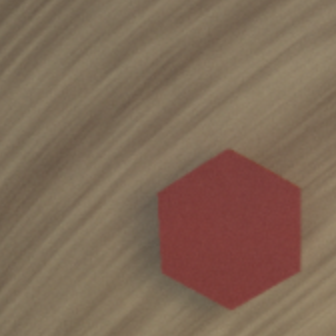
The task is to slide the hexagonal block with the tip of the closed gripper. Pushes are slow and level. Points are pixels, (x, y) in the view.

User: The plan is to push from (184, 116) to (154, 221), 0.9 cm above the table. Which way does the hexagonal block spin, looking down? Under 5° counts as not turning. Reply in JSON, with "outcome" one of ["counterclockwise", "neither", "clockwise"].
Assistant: {"outcome": "counterclockwise"}
